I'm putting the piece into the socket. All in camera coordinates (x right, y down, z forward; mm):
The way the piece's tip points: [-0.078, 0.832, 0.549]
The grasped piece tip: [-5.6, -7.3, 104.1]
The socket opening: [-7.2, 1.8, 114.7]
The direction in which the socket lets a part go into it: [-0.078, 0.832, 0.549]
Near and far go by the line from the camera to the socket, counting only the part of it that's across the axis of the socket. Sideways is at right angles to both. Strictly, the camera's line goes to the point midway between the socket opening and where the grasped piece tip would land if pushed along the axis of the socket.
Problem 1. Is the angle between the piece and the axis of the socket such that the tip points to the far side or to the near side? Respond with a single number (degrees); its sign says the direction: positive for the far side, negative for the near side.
0
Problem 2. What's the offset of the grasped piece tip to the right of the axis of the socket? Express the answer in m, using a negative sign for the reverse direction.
0.0004
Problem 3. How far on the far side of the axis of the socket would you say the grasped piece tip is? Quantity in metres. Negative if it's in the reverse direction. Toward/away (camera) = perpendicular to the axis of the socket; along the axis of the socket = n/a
-0.0038
